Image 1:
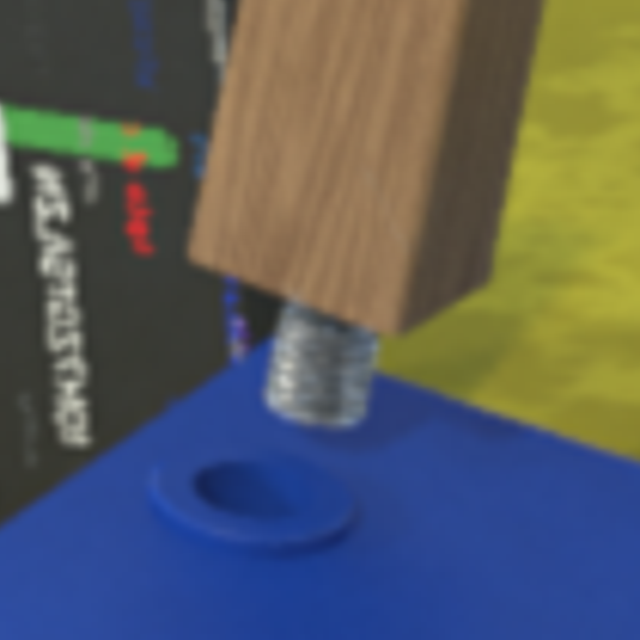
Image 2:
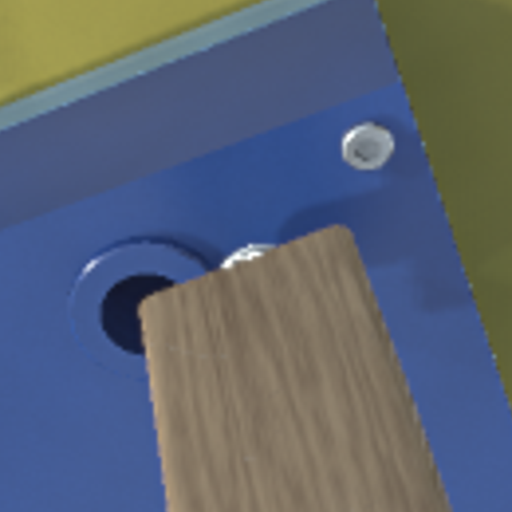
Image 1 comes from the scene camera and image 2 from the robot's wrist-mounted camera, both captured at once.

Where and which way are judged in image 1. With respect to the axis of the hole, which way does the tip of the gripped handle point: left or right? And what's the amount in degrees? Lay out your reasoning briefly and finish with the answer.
Tip at [314, 407]
30 mm back along its center line: [373, 115]
If it were straight, that would be at [351, 117]
The difference has a component of 21.6 px right
At about 10.8 px/mm, that's 21.6 / 10.8 = 2.0 mm
Its tail end leans asin(2.0 / 30) = 4° that way, so its tip points left
Answer: Left, 4°

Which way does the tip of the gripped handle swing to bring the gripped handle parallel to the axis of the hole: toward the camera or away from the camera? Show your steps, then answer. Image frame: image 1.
If it were straight, the gripped handle would be seen about 64° from end-on
It's seen about 67° from end-on
Its tail end leans 67 - 64 = 3° away from the camera, so its tip points toward the camera
Answer: Away

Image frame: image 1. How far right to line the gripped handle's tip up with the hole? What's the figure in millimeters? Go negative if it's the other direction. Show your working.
Tip at [314, 407], hole at [252, 490]
Gap along the axis ≈ 2.9 mm
Pushed straight in, it lands at [310, 433]
Its miss has a component of 50.2 px right
Scale that way ≈ 10.51 px/mm
Offset = 50.2 / 10.51 = 4.8 mm
Answer: -4.8

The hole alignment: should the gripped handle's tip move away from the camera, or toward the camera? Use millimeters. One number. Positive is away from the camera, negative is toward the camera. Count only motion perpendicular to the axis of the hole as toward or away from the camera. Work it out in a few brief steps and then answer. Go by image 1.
Image 1: tip at [314, 407], hole at [252, 490]
Image 2: tip at [258, 280], hole at [147, 315]
Let g be the gap along the axis, d the offset away from image 1's camera, and s the offset to the right in image 1
s ≈ 4.8 mm
In image 1 it looks 8.7 mm out along the axis: 0.89 g + 0.46 d = 8.7
In image 2 it looks -4.8 mm out along the axis: 0.51 g - 0.65 d + 0.56 s = -4.8
Solving: g = 2.7 mm, d = 13.7 mm
Answer: -13.7
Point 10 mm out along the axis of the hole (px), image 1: [264, 394]
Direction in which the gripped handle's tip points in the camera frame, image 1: [-0.26, 0.85, 0.46]
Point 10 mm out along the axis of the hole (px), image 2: [144, 360]
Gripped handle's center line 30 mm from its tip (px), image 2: [297, 434]
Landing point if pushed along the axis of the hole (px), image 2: [258, 268]
